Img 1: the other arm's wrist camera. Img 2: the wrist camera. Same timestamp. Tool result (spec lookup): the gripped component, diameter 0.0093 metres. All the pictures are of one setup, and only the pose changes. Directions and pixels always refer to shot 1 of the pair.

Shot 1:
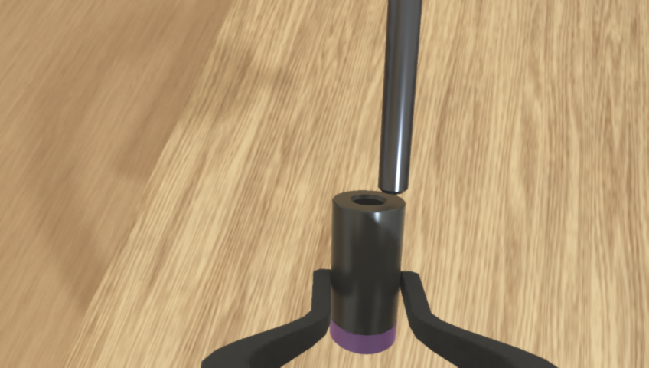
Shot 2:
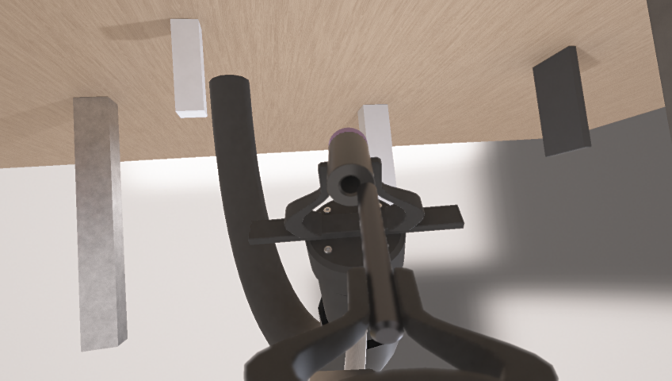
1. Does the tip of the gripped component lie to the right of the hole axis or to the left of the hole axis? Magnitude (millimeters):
Right, 7.3 mm

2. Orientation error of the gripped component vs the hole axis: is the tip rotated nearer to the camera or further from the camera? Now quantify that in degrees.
0°

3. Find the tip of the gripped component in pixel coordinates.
(392, 191)

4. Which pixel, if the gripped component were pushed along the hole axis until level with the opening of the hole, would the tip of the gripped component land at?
(392, 201)

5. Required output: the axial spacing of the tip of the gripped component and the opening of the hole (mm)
3.0 mm

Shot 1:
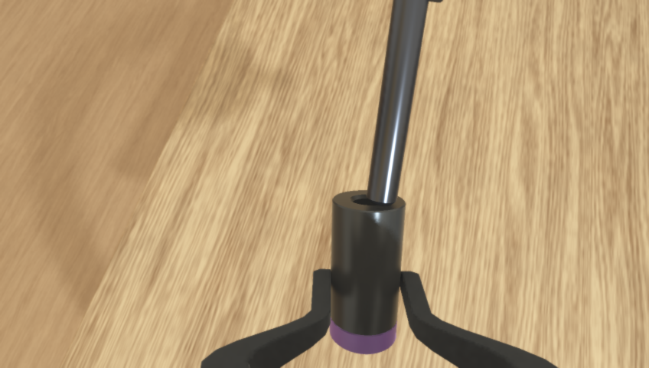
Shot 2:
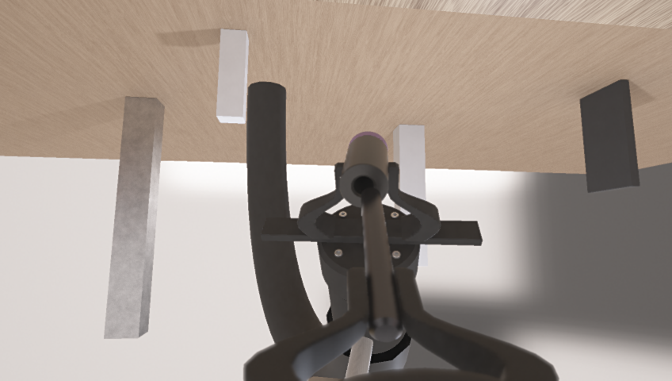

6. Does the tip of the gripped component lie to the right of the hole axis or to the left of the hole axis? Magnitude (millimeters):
Right, 3.8 mm

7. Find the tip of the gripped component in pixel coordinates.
(380, 202)

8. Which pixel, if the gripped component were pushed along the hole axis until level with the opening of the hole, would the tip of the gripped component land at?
(380, 203)

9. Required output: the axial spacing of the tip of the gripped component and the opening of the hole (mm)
0.4 mm

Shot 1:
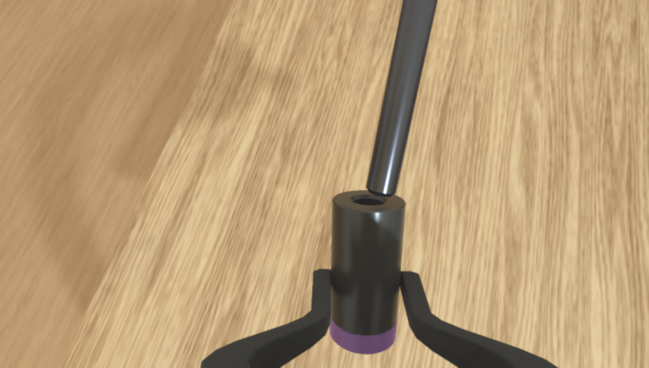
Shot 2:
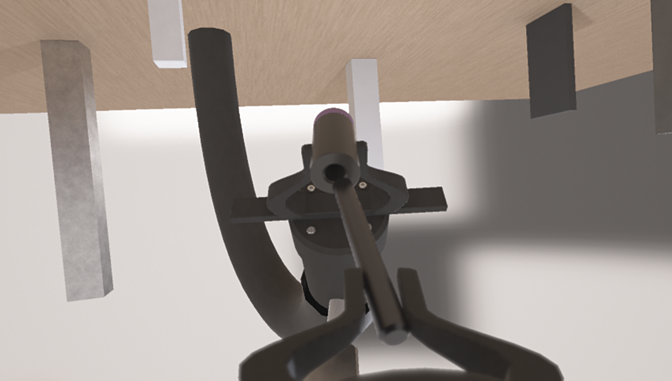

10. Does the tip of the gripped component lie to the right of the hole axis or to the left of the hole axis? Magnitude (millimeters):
Right, 3.4 mm

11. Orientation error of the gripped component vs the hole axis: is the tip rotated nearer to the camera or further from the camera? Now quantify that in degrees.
Nearer, 5°

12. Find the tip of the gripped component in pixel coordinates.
(379, 194)

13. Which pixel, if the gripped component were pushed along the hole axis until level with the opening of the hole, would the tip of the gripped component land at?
(379, 203)

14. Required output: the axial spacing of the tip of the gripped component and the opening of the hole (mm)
3.0 mm

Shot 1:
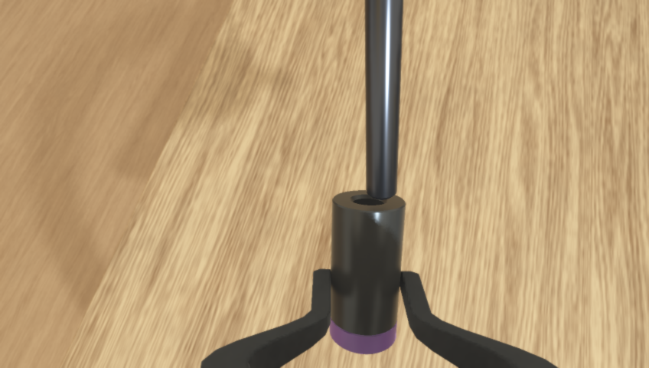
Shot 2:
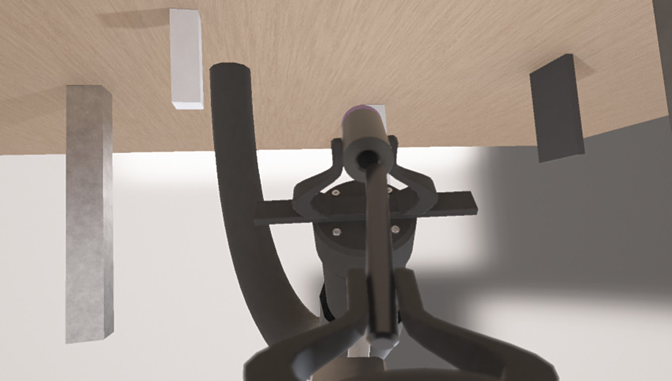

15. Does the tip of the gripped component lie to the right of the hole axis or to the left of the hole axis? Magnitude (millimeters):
Right, 3.8 mm

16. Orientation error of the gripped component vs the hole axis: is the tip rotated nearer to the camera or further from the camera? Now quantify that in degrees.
Further, 11°

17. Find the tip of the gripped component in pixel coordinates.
(381, 194)

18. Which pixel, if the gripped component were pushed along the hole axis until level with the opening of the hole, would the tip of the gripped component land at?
(380, 202)

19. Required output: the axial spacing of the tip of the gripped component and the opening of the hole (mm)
2.6 mm

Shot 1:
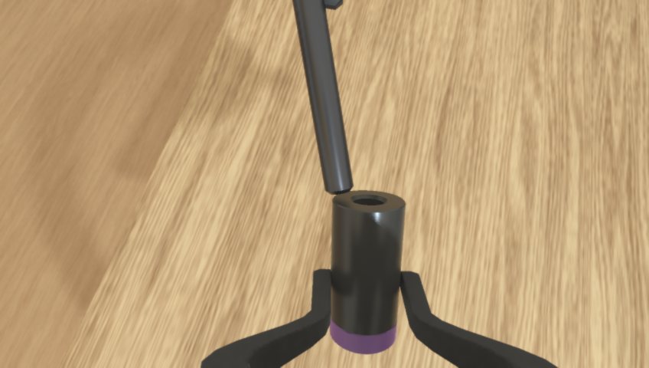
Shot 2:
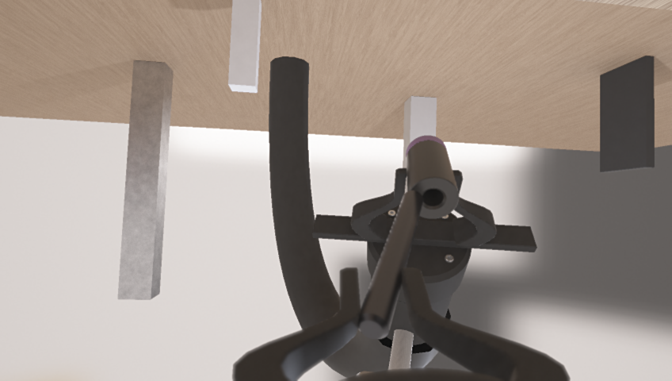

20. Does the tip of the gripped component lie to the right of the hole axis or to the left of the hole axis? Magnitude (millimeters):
Left, 9.1 mm

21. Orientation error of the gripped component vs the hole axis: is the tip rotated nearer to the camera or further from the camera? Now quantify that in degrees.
Nearer, 4°

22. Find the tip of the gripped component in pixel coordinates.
(339, 192)

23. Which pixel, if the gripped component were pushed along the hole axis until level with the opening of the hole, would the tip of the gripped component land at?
(339, 198)

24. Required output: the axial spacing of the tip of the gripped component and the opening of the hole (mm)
2.0 mm

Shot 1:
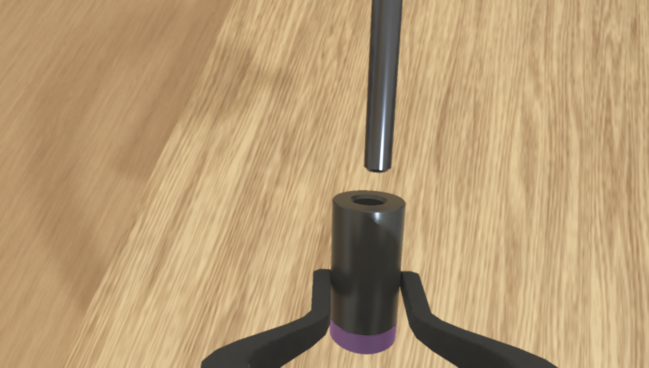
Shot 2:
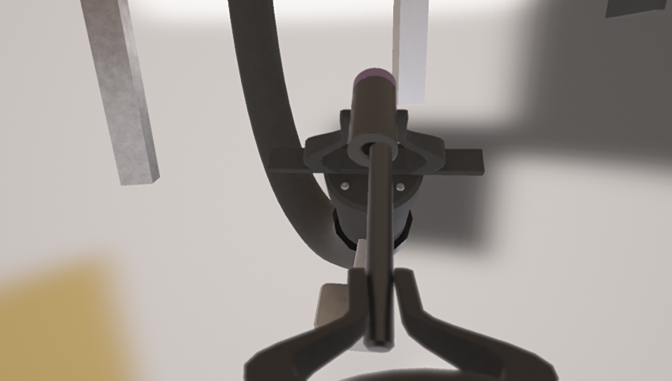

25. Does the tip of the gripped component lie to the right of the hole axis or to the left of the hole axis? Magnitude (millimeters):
Right, 2.3 mm

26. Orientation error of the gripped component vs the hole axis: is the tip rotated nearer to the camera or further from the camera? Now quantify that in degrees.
Further, 1°

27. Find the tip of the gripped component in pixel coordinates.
(377, 170)

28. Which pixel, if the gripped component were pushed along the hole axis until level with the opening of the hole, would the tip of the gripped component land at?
(376, 191)

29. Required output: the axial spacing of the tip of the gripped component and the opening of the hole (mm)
7.3 mm
